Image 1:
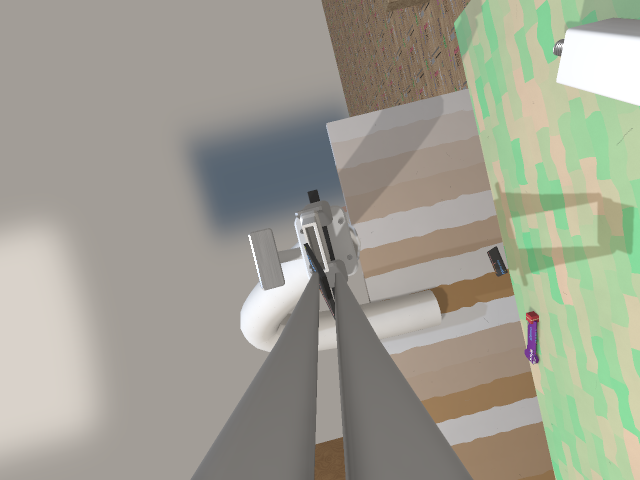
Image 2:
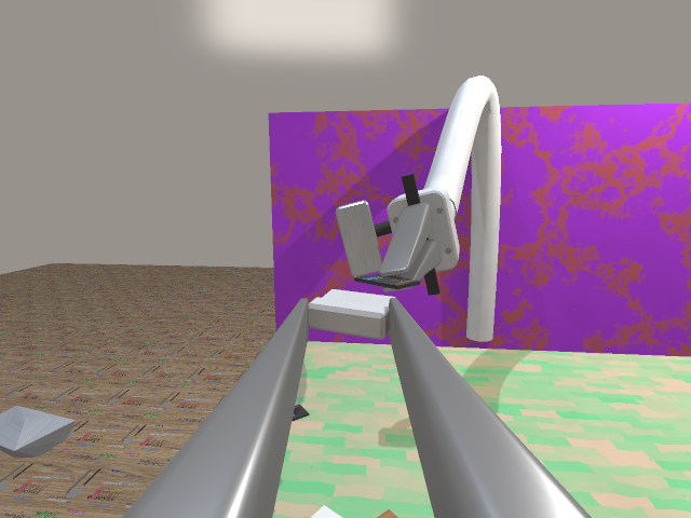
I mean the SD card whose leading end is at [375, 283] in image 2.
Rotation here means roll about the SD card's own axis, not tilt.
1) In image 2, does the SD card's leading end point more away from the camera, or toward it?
toward
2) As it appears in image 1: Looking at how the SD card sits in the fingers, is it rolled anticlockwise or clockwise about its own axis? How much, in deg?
15° anticlockwise
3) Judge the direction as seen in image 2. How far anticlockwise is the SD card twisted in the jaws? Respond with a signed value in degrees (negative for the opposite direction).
-15
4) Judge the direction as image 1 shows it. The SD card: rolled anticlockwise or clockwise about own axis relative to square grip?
anticlockwise
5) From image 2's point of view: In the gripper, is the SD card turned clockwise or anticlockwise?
clockwise
